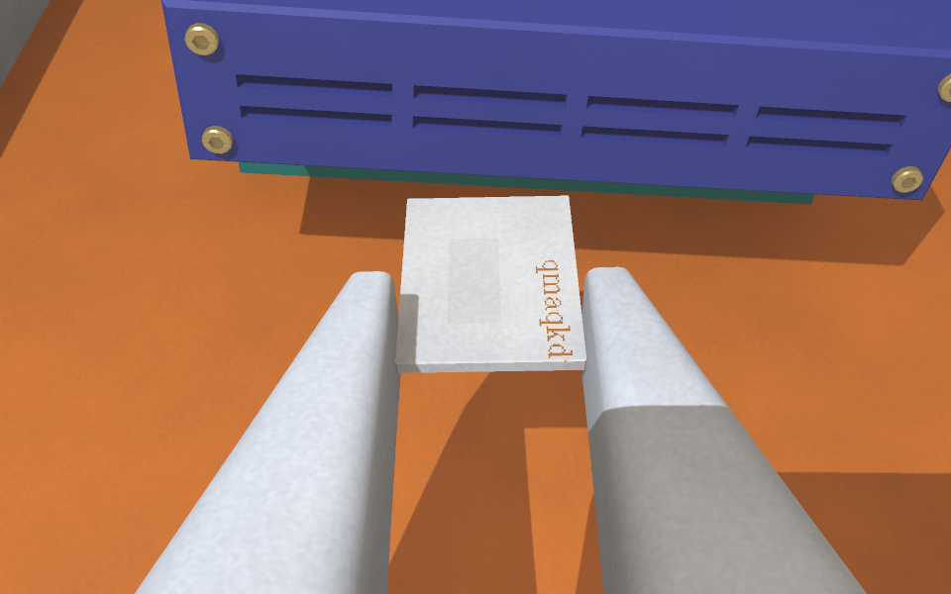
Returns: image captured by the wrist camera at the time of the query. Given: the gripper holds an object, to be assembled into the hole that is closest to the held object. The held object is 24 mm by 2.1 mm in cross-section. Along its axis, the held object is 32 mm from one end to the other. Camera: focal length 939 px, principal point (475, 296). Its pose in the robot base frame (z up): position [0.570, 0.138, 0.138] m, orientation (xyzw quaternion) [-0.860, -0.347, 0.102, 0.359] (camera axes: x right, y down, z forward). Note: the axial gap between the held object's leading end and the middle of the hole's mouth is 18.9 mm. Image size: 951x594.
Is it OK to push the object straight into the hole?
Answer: Not yet. Twist the object 5.6 deg clockwise, as seen from its rear end. Then guide it straight in.

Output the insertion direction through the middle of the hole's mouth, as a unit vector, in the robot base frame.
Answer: [-0.67, 0.74, 0.00]

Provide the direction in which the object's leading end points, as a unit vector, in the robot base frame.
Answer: [-0.67, 0.74, 0.00]

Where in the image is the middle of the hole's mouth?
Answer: (487, 126)

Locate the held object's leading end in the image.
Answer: (487, 201)

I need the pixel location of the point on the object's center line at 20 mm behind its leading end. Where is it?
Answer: (489, 298)

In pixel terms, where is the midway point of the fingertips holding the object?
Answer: (489, 312)

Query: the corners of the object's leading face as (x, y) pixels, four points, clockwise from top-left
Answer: (407, 197), (568, 194), (567, 205), (408, 208)

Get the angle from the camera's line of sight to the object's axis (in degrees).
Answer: 40.5

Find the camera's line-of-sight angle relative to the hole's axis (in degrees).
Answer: 36.0

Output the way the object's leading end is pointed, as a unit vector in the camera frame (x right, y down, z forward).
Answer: [0.00, -0.72, 0.69]

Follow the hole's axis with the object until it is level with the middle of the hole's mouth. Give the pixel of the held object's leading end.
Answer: (486, 126)

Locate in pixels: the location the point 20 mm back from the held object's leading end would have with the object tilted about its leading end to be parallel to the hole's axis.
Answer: (489, 298)
